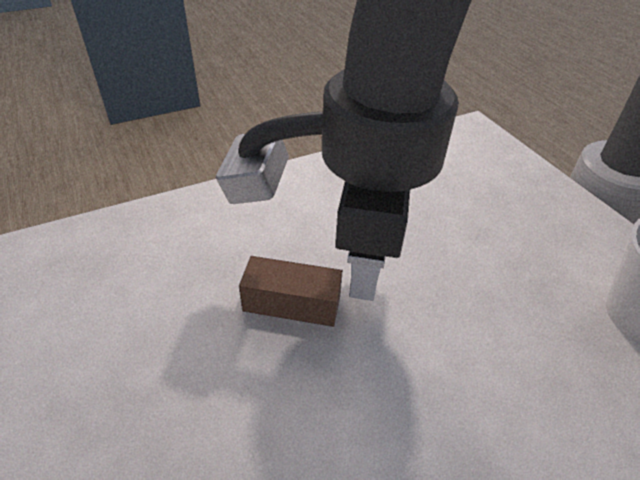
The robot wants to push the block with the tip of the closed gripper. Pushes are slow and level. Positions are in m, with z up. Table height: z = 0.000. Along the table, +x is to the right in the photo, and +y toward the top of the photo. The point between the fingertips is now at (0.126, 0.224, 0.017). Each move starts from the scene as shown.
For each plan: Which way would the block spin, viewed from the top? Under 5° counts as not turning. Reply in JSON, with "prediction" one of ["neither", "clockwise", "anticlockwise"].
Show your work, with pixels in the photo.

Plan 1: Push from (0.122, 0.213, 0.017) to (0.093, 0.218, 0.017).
Center of mass: (291, 290)
Path: (358, 301) to (321, 295)
The line of the push goes through the center of mass.
That leaves almost no lever to turn it.
Answer: {"prediction": "neither"}

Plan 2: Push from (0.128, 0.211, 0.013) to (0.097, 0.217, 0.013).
Center of mass: (291, 290)
Path: (366, 305) to (326, 299)
The line of the push goes through the center of mass.
That leaves almost no lever to turn it.
Answer: {"prediction": "neither"}
